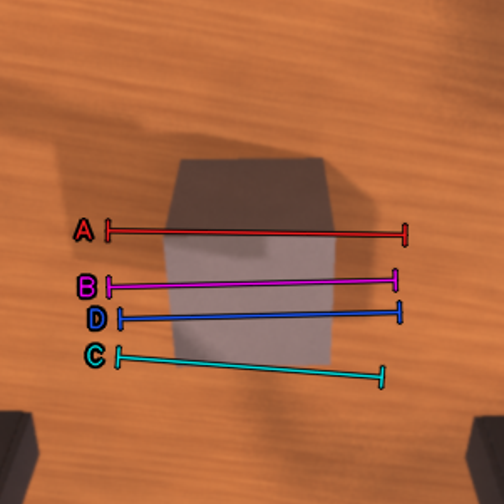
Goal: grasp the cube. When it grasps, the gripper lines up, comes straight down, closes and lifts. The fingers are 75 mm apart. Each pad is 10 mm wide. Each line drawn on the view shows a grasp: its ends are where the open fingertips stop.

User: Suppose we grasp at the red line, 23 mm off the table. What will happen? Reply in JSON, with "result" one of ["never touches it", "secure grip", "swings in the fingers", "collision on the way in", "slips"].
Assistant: {"result": "secure grip"}
